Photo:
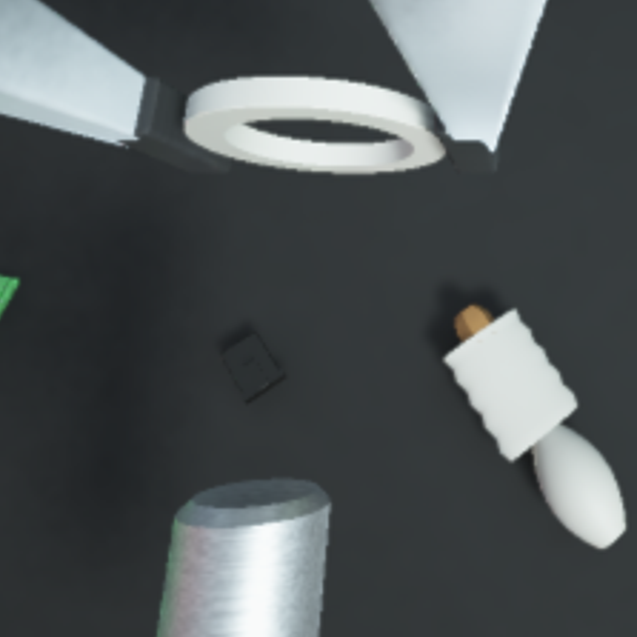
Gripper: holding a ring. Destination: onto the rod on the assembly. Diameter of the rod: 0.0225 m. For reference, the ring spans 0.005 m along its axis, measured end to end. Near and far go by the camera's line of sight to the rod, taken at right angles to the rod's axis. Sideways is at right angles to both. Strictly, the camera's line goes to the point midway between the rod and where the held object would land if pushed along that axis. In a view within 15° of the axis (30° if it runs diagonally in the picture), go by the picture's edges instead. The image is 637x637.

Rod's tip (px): (257, 492)
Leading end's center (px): (323, 145)
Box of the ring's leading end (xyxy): [184, 106, 448, 172]
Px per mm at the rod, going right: 6.9
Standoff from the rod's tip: 57 mm
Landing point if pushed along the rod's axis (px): (287, 492)
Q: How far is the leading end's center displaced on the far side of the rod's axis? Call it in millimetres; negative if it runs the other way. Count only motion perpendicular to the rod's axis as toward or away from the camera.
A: -2
